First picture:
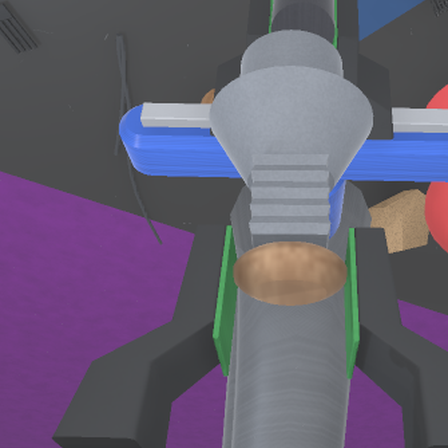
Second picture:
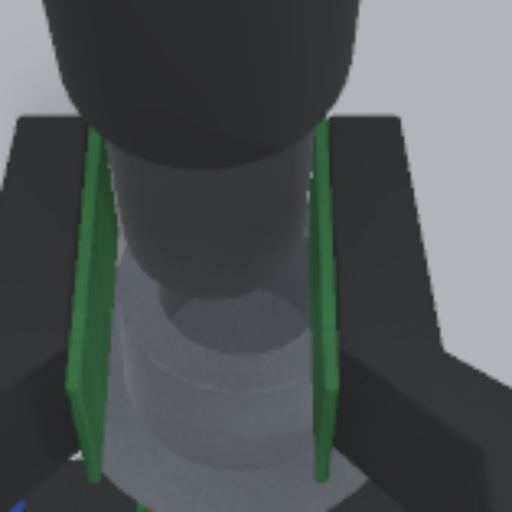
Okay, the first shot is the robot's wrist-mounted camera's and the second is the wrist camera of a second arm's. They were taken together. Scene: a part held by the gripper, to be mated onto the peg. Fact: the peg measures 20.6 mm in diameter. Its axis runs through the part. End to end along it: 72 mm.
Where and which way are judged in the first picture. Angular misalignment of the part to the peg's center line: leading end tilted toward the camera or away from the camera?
Toward
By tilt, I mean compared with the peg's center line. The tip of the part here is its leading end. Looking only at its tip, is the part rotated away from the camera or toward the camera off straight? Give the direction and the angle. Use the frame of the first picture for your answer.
Toward the camera, 10.2°
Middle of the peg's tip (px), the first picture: x=302, y=32
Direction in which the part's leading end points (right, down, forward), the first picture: [0.00, -0.89, 0.45]
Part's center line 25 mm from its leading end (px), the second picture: x=238, y=378
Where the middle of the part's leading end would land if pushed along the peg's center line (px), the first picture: x=293, y=34
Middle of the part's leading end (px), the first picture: x=291, y=68
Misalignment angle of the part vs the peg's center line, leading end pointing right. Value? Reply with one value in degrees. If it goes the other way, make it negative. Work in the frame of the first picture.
-1.7
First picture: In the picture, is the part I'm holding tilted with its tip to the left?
Yes
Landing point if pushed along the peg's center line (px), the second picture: x=241, y=220
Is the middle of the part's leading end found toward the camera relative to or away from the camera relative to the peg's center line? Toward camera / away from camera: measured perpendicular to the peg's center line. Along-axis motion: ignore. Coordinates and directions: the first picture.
Away
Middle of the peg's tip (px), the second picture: x=214, y=213
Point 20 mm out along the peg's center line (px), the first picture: x=301, y=71
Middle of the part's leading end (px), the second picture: x=241, y=280
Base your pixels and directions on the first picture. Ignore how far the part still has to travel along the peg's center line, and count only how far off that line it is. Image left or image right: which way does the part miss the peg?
Image left
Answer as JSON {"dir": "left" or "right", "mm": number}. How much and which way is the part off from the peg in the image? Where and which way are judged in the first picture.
{"dir": "left", "mm": 3.0}
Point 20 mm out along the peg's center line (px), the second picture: x=217, y=281
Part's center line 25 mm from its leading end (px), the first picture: x=291, y=135
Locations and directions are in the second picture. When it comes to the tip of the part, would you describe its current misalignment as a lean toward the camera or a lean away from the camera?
Away
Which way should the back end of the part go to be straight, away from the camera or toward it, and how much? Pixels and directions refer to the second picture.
Away from the camera, 10.2 degrees.
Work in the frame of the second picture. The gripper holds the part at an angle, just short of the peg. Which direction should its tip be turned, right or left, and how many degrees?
Left, 1.7 degrees
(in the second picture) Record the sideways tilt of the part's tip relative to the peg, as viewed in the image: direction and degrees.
Right, 1.7°
